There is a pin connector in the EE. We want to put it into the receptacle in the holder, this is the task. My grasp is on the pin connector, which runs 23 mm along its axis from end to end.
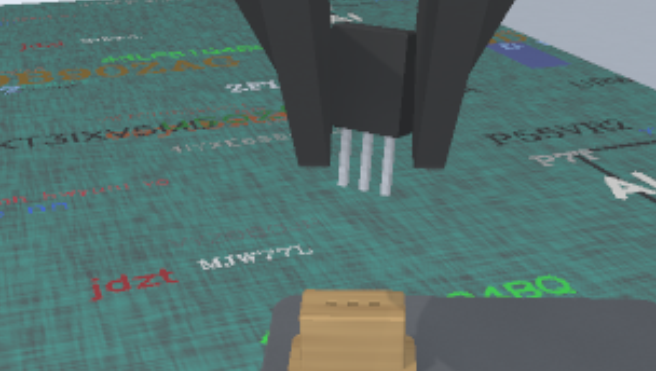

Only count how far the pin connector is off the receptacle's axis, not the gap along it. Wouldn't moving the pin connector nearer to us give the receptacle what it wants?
No

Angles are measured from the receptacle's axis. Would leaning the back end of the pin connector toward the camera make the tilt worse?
No

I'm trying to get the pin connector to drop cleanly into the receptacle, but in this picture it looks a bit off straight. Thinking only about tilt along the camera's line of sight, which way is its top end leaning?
Away from the camera

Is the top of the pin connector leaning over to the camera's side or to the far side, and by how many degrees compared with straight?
To the far side, 7 degrees.

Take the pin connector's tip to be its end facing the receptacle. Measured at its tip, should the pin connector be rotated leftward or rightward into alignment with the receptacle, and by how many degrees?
Rightward, 4°

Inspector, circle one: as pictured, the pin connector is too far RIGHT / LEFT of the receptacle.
Right
